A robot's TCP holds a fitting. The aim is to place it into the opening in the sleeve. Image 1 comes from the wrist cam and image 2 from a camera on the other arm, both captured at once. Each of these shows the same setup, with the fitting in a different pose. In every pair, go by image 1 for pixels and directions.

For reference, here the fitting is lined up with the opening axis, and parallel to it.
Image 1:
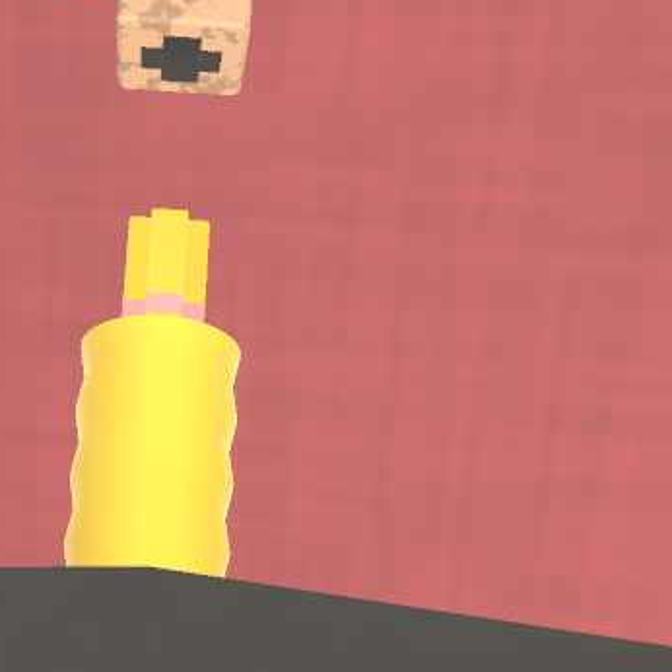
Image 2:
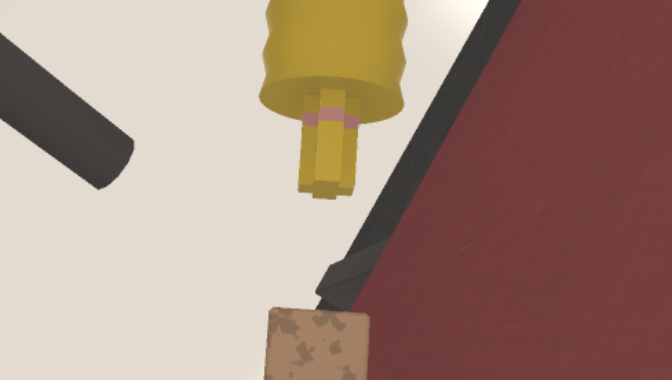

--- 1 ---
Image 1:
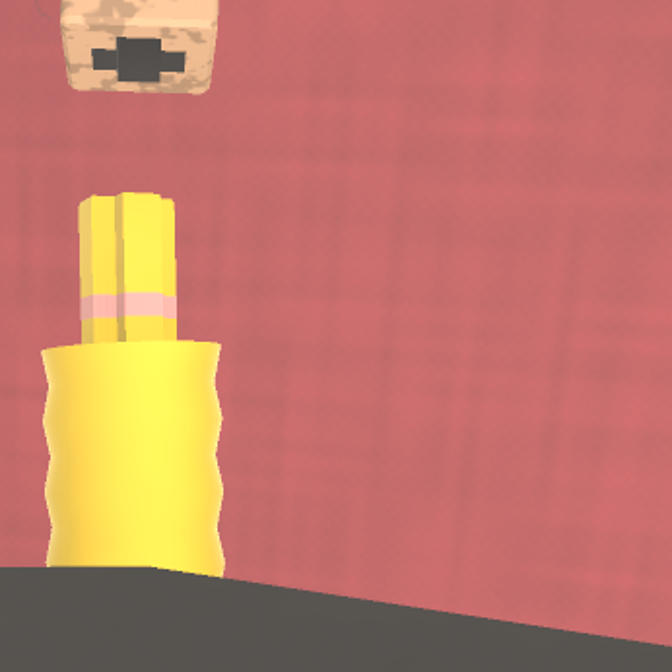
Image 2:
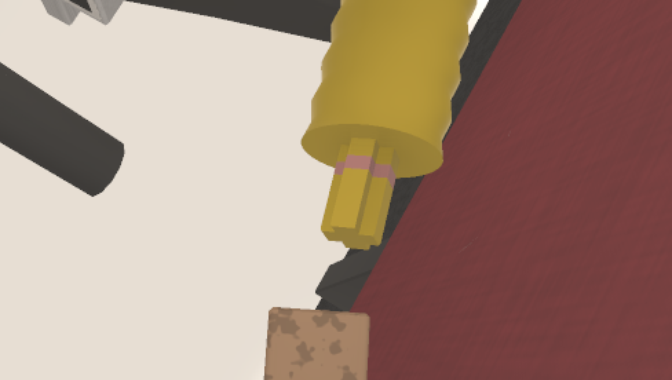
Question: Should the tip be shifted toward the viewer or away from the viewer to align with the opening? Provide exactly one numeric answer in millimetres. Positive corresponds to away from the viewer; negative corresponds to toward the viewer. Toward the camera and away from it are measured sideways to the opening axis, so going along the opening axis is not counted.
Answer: -3.3
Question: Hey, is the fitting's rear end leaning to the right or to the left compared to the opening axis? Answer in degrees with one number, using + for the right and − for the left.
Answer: 4
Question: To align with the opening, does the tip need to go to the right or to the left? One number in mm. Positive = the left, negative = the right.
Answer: -0.5
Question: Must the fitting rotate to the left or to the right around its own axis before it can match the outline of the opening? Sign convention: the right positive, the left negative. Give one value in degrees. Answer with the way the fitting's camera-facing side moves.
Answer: -21

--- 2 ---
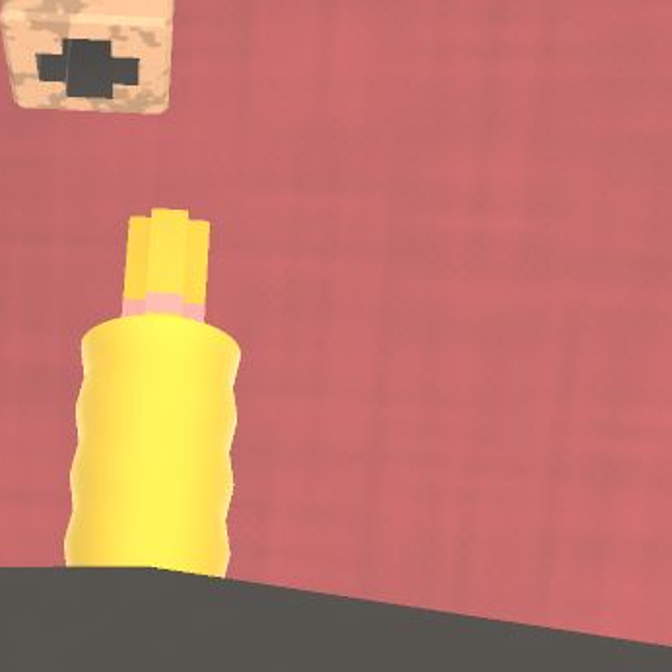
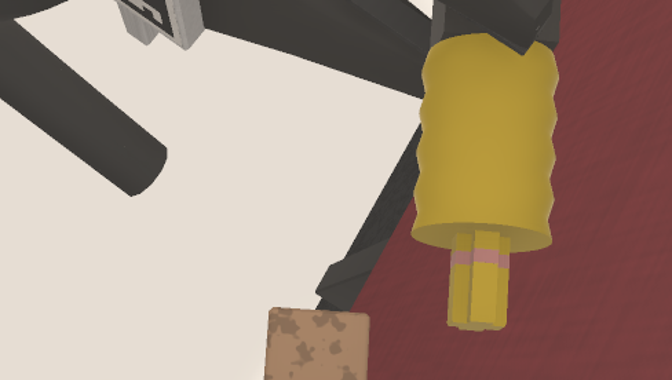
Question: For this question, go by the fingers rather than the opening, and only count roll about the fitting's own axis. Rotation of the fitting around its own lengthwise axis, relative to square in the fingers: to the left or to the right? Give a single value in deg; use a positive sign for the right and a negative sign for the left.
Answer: 0
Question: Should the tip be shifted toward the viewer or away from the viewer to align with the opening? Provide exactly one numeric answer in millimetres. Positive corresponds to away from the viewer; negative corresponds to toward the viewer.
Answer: -20.6
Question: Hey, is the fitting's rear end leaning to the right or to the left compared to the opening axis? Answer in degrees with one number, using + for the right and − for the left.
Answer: -1
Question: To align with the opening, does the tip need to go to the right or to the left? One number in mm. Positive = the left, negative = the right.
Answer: 7.1
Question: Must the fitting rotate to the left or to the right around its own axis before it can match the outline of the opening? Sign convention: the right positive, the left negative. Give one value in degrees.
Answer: 0

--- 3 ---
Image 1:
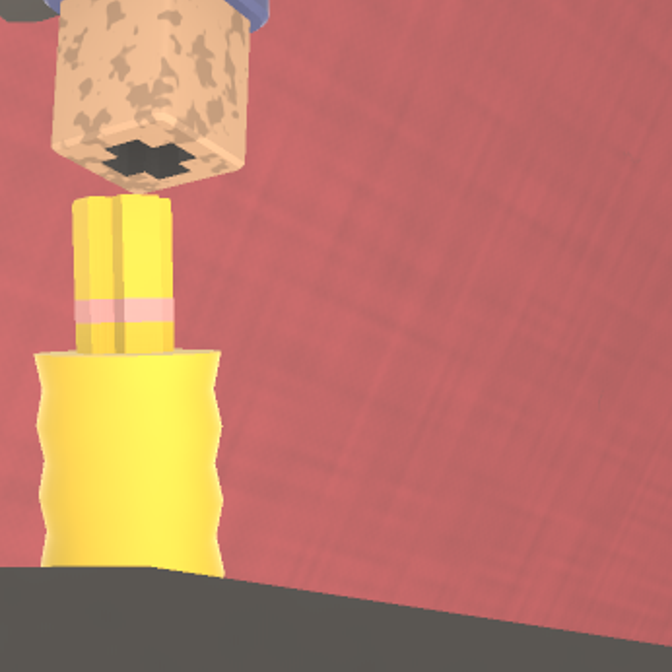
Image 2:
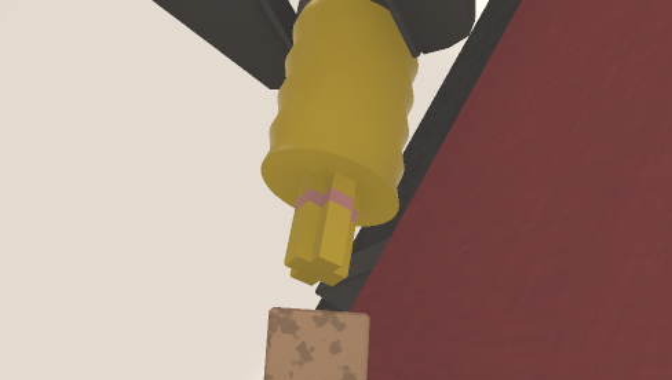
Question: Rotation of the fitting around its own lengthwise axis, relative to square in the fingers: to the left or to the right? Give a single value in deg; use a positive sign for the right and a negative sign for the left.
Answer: 26
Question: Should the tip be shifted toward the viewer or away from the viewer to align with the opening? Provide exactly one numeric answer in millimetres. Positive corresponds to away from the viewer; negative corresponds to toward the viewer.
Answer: 3.6
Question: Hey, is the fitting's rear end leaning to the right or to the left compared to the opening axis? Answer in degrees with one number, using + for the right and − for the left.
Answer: 5
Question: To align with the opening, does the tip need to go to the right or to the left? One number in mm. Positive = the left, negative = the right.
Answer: -2.0
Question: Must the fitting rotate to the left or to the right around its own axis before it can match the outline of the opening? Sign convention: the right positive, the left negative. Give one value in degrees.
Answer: 27

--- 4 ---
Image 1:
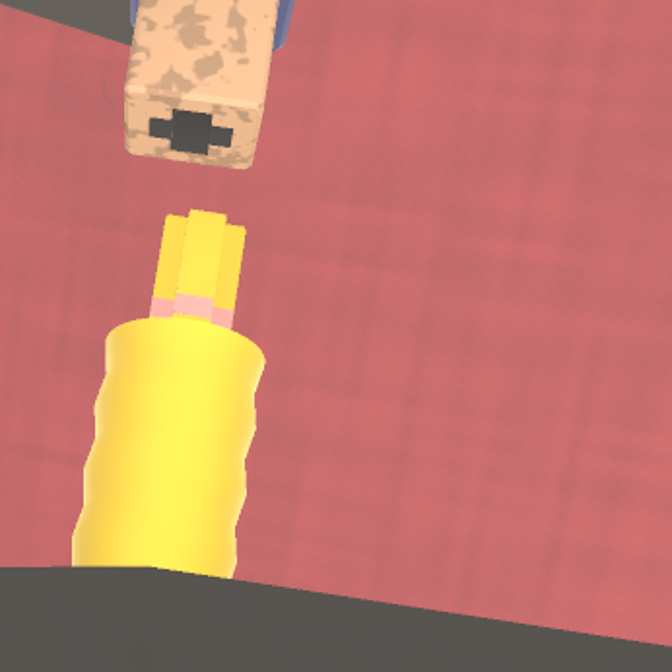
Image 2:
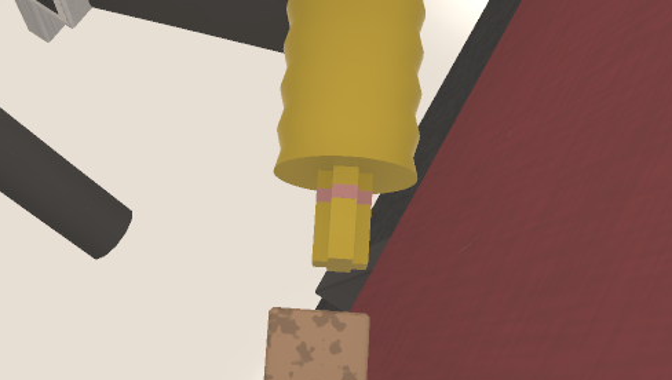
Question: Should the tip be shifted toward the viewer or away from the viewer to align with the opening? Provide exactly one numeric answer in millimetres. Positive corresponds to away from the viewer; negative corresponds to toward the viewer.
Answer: -2.4
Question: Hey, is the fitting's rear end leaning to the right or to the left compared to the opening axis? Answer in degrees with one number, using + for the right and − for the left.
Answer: 0
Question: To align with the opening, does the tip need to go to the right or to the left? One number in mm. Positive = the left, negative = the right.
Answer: 2.5
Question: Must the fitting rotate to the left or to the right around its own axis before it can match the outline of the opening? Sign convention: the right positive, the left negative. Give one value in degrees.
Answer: -2

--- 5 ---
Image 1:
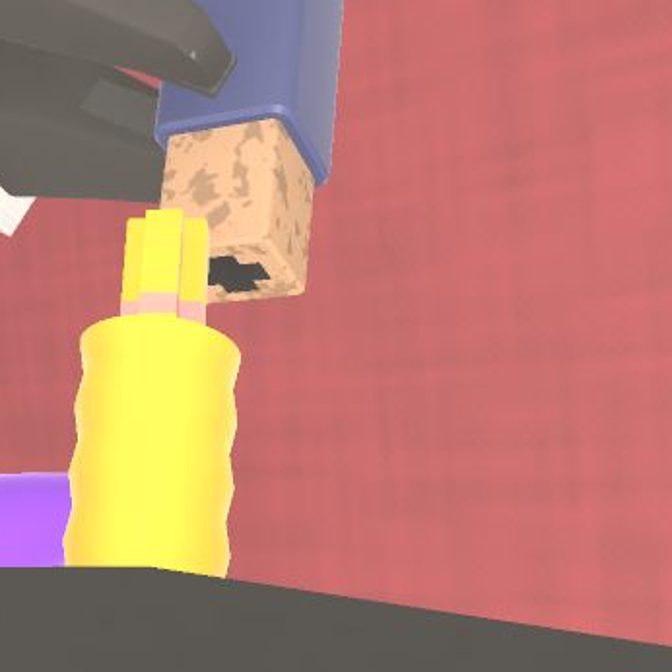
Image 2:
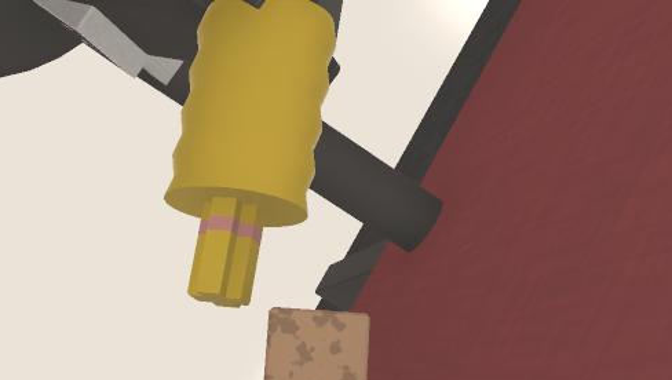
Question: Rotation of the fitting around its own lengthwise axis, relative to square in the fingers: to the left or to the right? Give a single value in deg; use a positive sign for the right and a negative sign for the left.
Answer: -9
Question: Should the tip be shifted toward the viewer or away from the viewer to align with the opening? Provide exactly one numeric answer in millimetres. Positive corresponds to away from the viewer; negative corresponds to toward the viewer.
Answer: 10.5
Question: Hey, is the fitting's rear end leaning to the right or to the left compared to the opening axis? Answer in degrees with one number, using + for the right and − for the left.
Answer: 3
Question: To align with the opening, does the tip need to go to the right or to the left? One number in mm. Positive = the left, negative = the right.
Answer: -6.1
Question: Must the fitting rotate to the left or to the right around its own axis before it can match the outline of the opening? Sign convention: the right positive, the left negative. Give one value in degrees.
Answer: -18
